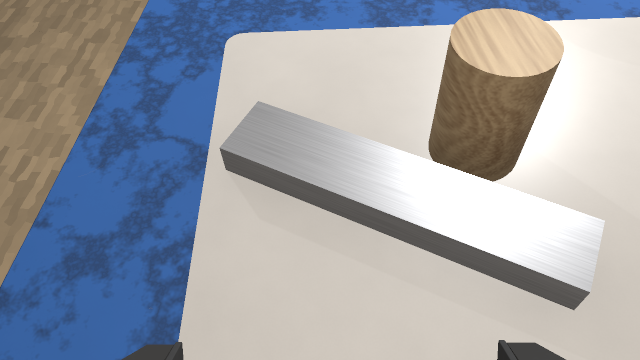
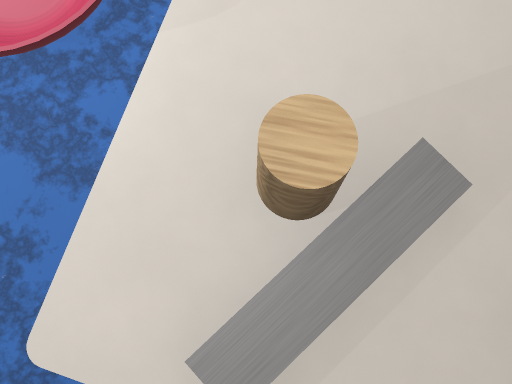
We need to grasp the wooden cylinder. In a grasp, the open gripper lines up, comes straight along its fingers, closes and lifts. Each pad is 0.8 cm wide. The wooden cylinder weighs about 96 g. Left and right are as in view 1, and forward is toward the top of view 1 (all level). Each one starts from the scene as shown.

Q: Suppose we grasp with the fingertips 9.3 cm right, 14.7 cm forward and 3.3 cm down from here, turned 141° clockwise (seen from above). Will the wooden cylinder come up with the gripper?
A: No

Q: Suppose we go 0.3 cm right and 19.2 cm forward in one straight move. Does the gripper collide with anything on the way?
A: No

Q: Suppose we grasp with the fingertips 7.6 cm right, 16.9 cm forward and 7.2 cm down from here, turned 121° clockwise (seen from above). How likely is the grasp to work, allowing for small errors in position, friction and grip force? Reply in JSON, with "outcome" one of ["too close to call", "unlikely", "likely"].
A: {"outcome": "likely"}

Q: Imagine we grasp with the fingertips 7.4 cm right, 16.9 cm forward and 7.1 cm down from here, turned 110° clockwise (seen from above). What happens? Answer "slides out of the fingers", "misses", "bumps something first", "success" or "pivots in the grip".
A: success

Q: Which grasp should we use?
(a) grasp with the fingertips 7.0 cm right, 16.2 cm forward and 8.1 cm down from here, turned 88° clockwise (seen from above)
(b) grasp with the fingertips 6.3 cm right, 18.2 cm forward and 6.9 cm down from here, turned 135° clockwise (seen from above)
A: (a)

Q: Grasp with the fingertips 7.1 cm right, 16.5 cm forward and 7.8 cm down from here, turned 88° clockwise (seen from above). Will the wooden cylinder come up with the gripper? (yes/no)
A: yes
